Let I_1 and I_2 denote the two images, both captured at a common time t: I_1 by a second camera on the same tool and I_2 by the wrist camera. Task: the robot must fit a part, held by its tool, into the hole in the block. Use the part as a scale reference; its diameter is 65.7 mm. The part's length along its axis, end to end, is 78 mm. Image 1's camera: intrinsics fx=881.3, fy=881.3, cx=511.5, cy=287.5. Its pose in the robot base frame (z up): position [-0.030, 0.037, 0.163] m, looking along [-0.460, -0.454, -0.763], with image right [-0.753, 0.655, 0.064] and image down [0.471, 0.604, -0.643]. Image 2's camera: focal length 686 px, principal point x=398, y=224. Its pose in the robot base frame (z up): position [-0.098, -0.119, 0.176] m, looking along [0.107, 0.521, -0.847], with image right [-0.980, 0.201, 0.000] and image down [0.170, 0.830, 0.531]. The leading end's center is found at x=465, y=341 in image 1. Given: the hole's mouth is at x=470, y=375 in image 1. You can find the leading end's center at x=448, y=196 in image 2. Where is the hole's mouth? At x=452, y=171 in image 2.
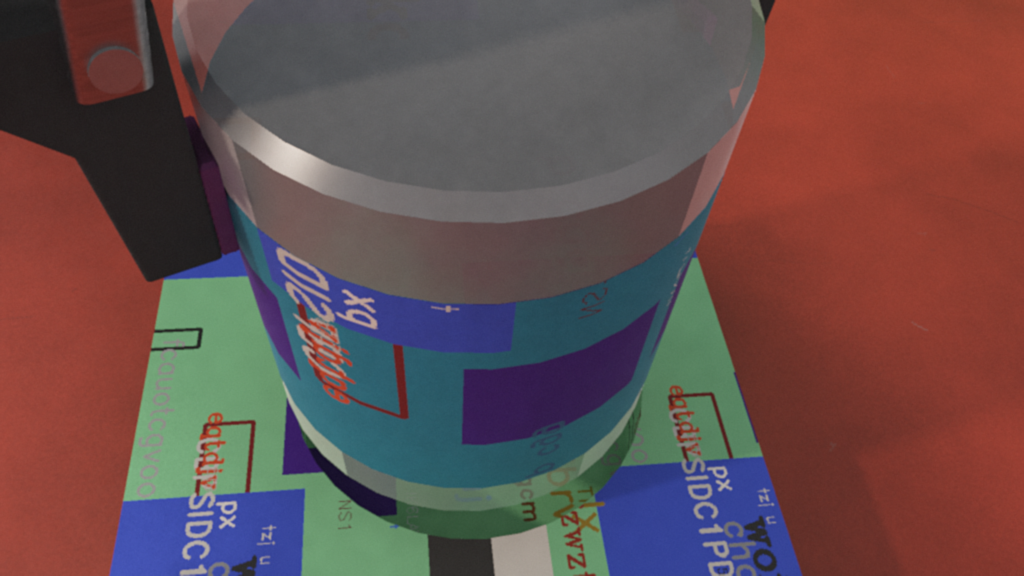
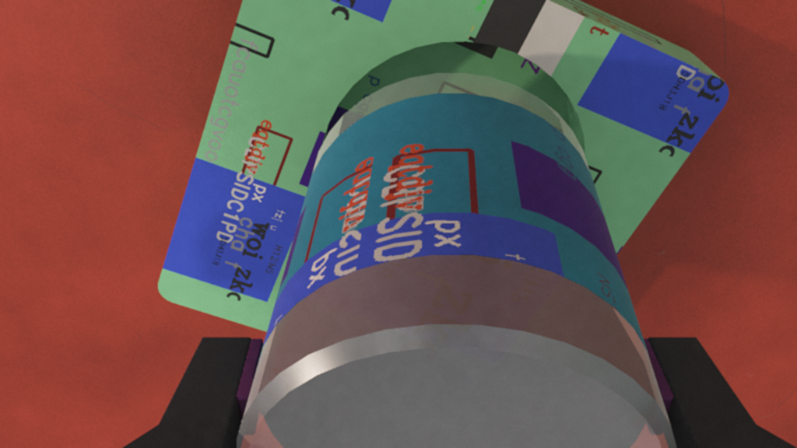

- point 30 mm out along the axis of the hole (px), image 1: x=475, y=274
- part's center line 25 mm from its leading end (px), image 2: x=449, y=263
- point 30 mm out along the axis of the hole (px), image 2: x=461, y=235
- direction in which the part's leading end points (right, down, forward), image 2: [0.05, -0.60, 0.80]
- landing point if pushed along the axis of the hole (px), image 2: x=445, y=172
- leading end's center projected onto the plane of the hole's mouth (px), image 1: x=463, y=380
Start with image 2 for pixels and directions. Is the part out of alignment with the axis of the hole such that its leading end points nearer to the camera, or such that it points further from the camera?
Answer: nearer
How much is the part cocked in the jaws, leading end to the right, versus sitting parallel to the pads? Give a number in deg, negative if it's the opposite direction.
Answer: 3
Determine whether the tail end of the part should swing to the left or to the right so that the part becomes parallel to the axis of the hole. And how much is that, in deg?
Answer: 4° right
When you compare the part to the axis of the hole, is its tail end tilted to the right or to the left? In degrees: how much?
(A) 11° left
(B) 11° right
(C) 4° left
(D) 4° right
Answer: C
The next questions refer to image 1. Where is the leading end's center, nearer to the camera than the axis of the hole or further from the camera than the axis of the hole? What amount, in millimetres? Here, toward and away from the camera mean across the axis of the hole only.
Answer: 1 mm nearer
